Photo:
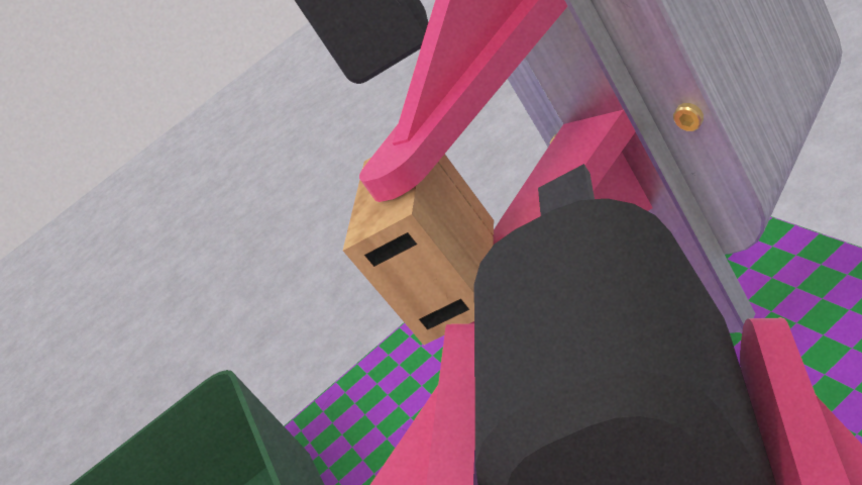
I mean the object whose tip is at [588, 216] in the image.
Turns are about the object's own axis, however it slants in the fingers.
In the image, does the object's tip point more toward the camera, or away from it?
away
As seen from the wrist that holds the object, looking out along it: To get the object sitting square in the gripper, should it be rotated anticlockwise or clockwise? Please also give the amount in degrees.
clockwise, 30°
